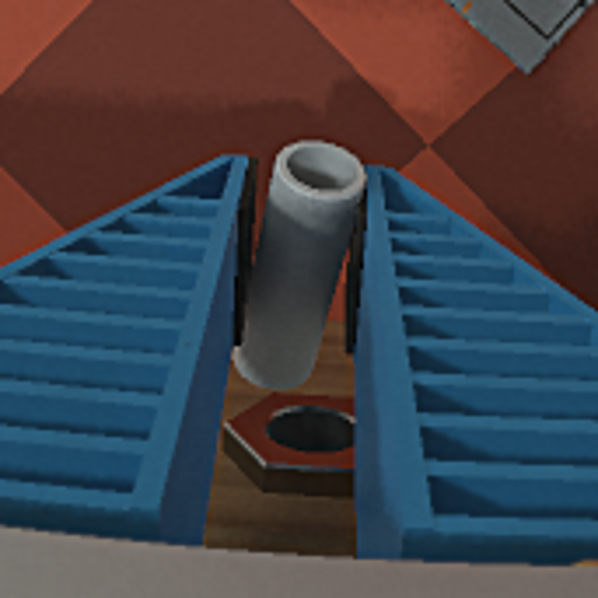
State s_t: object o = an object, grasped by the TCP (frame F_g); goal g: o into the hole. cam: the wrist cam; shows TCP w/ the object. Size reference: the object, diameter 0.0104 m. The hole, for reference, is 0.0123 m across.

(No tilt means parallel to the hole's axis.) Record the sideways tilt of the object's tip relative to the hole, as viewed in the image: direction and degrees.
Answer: Left, 8°
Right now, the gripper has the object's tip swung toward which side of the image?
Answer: Left
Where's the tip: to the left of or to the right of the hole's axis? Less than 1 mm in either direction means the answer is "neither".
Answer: left
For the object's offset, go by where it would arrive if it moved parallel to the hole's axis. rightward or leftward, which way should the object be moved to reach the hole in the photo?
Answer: rightward
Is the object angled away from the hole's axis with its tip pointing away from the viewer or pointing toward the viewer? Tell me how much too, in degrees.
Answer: 21° away
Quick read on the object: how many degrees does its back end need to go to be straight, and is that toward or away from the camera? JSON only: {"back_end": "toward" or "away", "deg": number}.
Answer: {"back_end": "away", "deg": 21}
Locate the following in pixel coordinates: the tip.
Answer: [273, 359]
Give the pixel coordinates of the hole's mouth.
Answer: [313, 428]
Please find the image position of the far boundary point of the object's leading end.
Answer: [277, 331]
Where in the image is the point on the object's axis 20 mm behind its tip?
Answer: [302, 244]
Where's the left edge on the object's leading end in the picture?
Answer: [233, 352]
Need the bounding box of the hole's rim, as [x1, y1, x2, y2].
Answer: [266, 407, 359, 451]
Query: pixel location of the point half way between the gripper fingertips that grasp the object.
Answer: [302, 227]
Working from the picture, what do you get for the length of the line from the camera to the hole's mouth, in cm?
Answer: 16.2 cm
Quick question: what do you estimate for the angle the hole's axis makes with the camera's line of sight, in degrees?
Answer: 62
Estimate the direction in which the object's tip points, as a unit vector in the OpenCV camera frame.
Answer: [-0.19, 0.80, 0.57]
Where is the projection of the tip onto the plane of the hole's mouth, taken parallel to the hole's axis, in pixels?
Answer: [268, 427]
